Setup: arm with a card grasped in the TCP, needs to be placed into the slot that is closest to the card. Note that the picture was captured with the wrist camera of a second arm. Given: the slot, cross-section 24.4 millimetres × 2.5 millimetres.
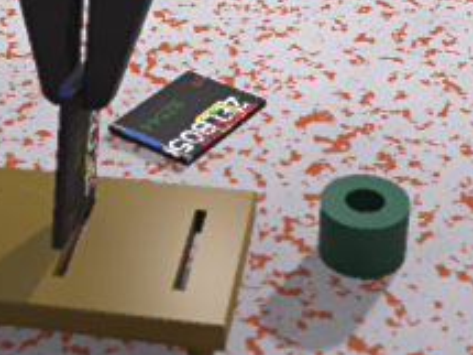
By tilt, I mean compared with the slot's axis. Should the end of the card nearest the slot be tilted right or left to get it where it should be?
right
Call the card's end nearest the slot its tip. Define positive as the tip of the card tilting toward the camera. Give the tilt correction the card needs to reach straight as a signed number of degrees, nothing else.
-12
